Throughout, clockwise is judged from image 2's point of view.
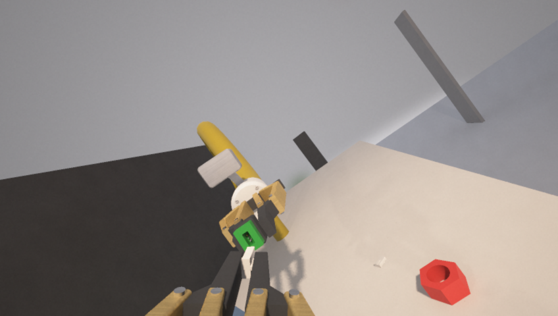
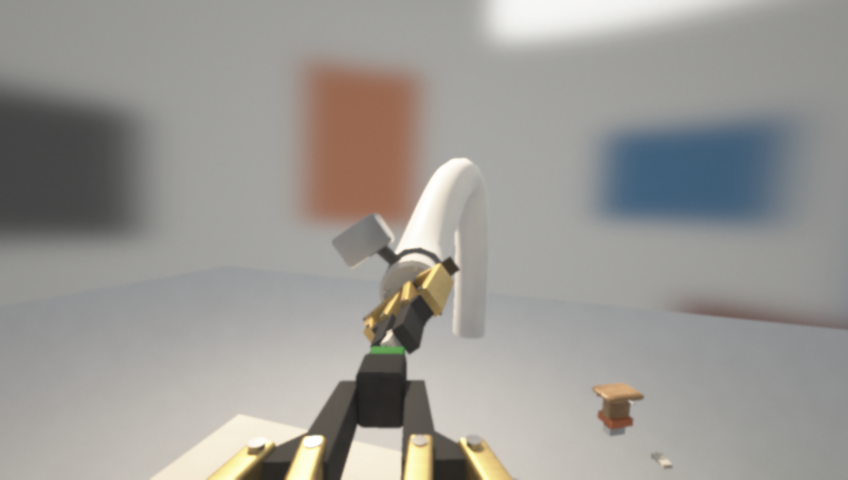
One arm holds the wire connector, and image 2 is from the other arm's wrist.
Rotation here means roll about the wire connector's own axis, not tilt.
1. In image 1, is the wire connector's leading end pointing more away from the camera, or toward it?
Away
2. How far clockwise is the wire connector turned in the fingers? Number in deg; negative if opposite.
+6
